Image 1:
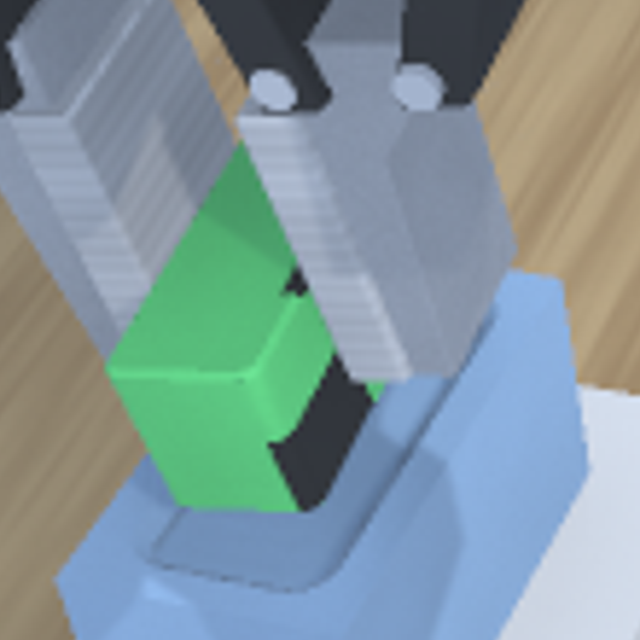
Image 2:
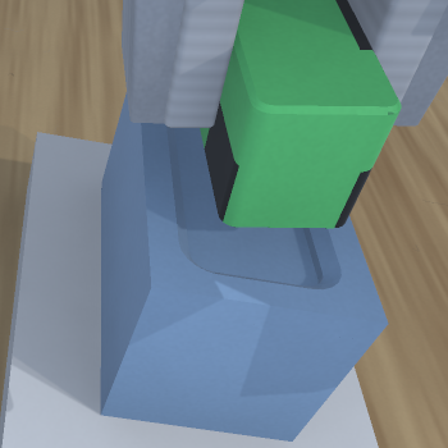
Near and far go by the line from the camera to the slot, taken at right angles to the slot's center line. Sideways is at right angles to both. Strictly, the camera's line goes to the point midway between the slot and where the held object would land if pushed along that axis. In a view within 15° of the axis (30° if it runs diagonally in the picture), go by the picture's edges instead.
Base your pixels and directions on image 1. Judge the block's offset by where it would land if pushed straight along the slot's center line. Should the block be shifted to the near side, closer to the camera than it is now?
Yes

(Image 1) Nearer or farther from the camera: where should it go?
nearer

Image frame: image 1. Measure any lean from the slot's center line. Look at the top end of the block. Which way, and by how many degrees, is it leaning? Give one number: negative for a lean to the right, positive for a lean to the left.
+9°

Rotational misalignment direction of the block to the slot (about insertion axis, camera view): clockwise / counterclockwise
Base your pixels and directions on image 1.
counterclockwise

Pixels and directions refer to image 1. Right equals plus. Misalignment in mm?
1.6 mm

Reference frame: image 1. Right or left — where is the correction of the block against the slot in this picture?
Left

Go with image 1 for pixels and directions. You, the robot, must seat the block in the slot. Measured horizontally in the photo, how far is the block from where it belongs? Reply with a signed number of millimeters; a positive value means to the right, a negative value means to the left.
+1.6 mm
